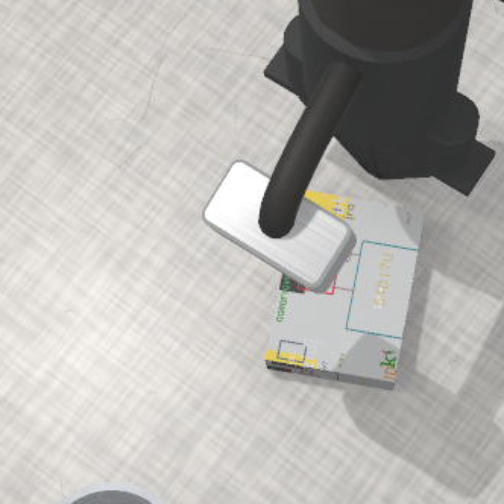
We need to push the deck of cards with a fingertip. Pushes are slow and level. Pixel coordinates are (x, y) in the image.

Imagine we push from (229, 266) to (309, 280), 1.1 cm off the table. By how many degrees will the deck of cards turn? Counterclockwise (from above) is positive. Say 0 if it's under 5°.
0
